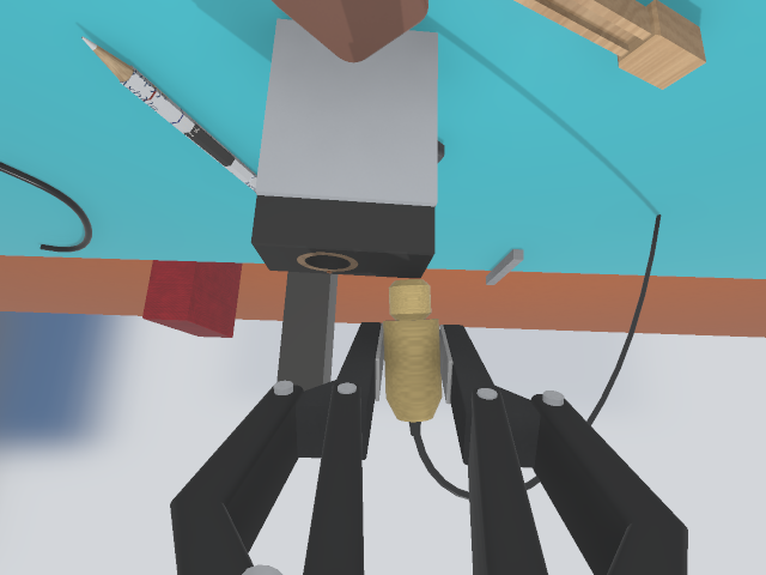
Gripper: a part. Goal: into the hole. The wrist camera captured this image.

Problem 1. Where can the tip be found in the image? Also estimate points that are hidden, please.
(409, 280)
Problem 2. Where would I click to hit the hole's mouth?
(327, 262)
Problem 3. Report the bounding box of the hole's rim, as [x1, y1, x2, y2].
[304, 255, 350, 269]
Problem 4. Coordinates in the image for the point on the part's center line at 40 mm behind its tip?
(413, 394)
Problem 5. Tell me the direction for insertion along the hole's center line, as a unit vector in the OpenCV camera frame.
[0.04, -0.97, 0.25]
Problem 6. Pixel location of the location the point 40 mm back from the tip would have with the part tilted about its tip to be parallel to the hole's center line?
(406, 396)
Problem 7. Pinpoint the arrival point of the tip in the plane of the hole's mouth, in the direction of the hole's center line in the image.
(409, 274)
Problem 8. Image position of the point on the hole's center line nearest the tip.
(327, 269)
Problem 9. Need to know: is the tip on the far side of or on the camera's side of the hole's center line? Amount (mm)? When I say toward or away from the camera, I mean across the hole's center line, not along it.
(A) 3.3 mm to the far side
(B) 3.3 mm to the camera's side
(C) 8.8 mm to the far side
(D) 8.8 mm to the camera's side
C
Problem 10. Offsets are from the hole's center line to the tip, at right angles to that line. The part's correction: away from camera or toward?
Toward the camera.
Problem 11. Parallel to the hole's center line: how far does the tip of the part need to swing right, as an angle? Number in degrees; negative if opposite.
5
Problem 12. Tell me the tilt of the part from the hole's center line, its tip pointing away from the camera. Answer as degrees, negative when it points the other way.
-11
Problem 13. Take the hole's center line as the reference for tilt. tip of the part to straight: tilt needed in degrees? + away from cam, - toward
+11°
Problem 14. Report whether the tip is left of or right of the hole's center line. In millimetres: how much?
right, 28.3 mm
